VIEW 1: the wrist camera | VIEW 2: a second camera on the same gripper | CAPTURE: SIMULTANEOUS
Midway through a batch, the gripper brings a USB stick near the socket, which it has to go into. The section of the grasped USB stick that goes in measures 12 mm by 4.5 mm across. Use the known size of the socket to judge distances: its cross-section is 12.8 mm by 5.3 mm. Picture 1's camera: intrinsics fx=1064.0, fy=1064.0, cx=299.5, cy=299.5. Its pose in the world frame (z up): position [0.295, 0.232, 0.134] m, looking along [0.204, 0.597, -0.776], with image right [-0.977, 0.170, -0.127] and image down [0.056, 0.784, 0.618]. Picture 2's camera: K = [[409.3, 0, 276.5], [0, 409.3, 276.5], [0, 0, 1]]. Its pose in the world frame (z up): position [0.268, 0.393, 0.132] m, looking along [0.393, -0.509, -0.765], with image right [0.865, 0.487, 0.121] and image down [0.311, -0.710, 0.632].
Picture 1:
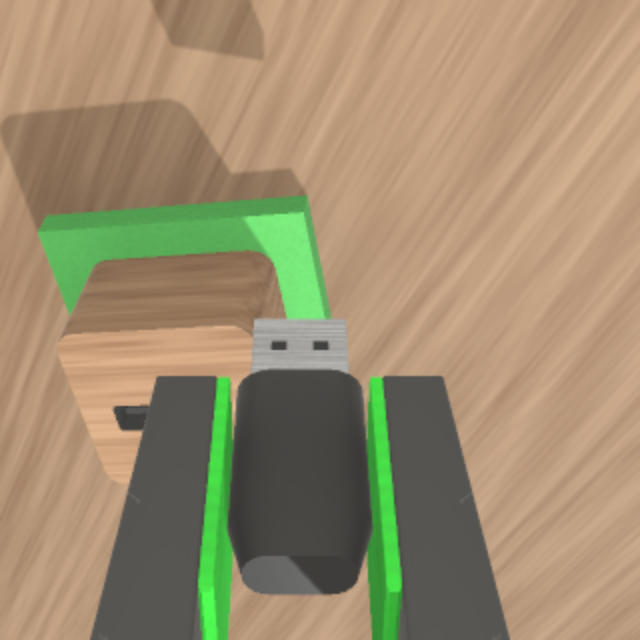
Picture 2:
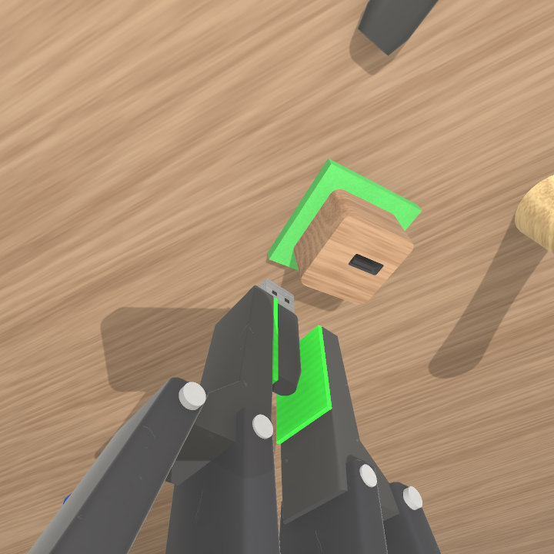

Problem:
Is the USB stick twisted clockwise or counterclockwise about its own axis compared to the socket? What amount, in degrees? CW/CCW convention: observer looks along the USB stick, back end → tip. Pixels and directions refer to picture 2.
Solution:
Clockwise, 10°
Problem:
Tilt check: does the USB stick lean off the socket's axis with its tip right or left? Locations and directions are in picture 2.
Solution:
Right
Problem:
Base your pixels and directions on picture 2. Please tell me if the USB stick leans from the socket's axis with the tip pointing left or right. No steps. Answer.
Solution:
Right
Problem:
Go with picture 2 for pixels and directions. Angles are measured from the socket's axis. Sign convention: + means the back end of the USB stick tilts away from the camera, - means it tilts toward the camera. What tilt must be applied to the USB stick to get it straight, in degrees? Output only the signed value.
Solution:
+5
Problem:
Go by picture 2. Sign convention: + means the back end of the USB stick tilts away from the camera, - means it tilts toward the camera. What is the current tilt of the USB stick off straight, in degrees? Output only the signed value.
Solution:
-5
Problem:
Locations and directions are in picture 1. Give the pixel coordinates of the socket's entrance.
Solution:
[156, 417]
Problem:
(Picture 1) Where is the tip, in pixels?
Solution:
[299, 331]
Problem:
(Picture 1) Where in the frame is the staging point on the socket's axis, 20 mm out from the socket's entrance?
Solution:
[122, 520]
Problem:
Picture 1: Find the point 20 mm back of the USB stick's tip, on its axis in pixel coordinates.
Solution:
[299, 437]
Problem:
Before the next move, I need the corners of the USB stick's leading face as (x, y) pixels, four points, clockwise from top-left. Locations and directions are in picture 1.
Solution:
[253, 318], [346, 318], [345, 344], [254, 344]
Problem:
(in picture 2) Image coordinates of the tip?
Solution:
[276, 290]
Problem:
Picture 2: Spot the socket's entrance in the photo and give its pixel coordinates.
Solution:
[366, 264]
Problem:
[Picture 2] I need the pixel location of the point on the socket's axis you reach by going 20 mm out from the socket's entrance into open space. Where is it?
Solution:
[384, 303]
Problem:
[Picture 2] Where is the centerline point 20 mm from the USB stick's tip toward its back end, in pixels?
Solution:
[276, 331]
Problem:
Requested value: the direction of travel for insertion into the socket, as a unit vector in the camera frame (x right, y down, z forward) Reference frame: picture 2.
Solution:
[-0.12, -0.63, 0.77]
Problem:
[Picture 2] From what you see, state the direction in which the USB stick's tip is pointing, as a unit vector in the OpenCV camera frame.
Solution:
[0.00, -0.60, 0.80]
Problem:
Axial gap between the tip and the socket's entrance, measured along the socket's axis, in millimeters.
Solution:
5.1 mm
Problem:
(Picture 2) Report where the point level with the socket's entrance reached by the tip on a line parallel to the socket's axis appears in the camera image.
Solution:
[274, 280]
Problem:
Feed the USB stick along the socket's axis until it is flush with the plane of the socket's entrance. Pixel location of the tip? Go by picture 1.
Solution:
[304, 307]
